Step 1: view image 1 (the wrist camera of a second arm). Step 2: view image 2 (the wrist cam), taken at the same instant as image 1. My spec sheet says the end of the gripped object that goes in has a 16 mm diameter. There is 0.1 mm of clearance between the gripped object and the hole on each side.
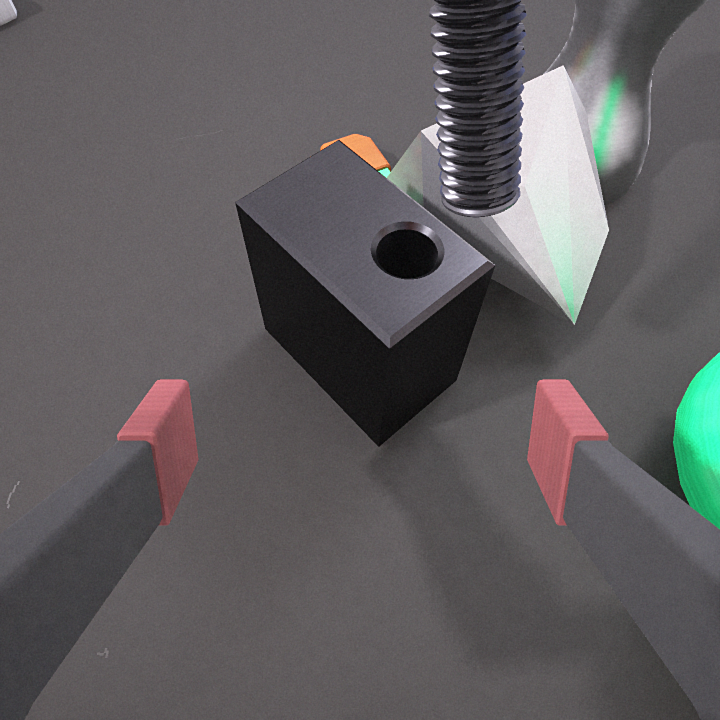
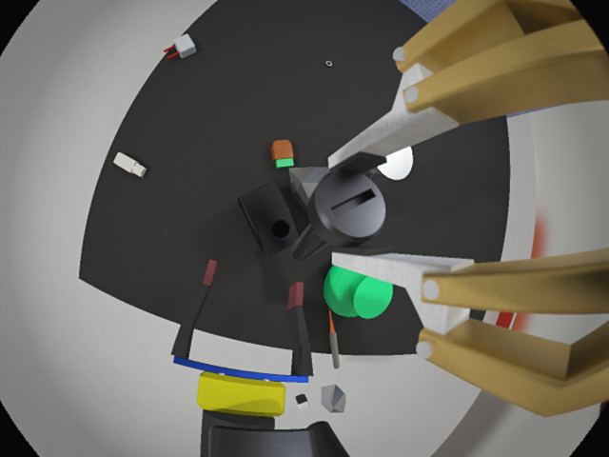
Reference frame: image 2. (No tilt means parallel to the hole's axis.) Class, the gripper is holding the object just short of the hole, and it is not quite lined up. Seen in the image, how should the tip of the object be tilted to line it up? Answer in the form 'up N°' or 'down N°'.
up 20°

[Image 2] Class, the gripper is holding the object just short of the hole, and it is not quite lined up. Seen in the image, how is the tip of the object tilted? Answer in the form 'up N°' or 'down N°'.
down 20°

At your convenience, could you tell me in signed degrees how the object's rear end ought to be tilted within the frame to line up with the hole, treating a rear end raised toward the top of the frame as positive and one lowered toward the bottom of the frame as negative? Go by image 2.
-20°

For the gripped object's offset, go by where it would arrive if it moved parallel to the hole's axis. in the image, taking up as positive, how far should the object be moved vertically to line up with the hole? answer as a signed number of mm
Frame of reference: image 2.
+15.7 mm

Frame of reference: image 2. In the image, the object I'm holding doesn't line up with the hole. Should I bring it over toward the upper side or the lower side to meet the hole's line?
upper

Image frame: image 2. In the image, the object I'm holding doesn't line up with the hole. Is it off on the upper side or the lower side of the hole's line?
lower

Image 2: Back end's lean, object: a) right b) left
b

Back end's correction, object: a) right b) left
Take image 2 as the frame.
a

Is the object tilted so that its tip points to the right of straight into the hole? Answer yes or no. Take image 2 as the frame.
yes

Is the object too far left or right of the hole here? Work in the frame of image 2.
right

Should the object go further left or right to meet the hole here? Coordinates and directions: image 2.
left
